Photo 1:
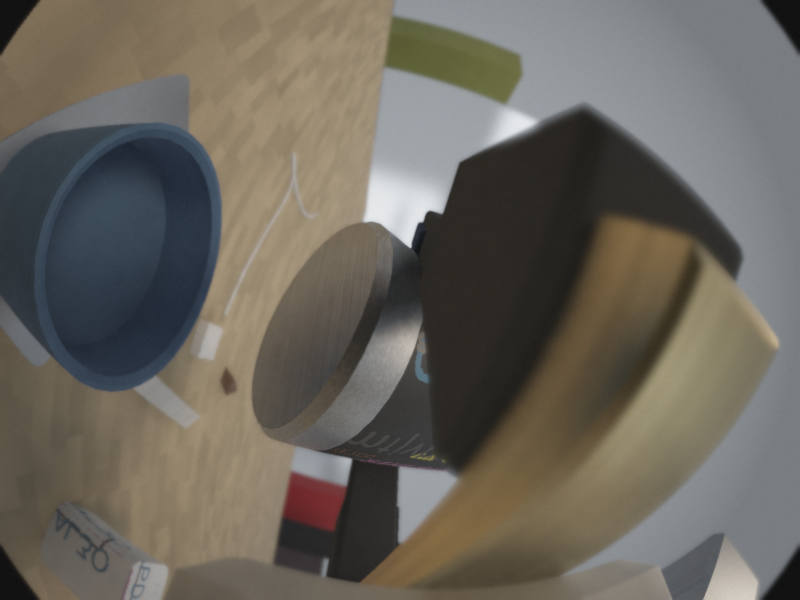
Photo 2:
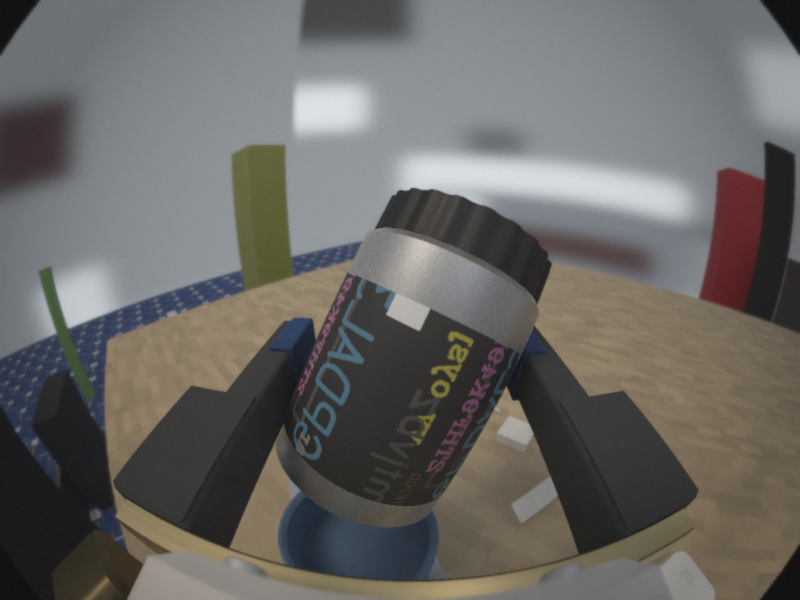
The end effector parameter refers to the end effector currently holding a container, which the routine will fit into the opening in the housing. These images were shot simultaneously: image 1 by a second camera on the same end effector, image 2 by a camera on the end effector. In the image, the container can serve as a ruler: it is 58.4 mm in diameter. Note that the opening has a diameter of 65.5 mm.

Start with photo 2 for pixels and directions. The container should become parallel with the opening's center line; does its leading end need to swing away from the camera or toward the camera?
away
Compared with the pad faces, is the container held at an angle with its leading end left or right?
left
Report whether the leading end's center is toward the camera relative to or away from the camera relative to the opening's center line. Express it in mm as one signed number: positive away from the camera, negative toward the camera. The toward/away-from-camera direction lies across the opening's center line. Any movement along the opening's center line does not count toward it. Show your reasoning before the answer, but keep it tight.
Photo 2: leading end at (355, 468), opening at (356, 531)
Photo 1: leading end at (300, 317), opening at (150, 263)
Let g be the gap along the axis, d the offset away from photo 2's camera, and s the offset to the right in photo 2
s ≈ 5.5 mm
In photo 2 it looks 21.8 mm out along the axis: 0.41 g + 0.91 d - 0.04 s = 21.8
In photo 1 it looks 37.0 mm out along the axis: 0.71 g + 0.47 d + 0.52 s = 37.0
Solving: g = 45.7 mm, d = 3.6 mm
=> 3.6
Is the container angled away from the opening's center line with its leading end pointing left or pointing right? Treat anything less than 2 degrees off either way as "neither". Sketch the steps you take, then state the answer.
Leading end at (355, 468)
50 mm back along its center line: (420, 342)
If it were straight, that would be at (337, 347)
The difference has a component of 92.2 px right
At about 3.57 px/mm, that's 92.2 / 3.57 = 25.8 mm
Its back end leans asin(25.8 / 50) = 31° that way, so its leading end points left
=> left
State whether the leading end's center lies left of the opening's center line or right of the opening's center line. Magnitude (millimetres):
right, 5.5 mm
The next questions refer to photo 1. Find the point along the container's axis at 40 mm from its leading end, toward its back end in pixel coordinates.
(411, 373)
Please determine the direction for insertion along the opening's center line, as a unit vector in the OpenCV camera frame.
[-0.96, -0.28, -0.08]
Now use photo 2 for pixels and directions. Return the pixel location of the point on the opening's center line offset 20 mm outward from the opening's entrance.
(351, 512)
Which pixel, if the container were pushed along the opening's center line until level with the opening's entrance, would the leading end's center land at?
(366, 521)
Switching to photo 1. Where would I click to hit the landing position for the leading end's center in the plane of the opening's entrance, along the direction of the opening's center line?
(163, 270)
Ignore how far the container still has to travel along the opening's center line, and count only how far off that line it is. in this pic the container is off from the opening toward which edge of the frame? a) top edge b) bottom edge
b
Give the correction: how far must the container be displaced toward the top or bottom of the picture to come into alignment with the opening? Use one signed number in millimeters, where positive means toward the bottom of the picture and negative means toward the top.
-0.6 mm
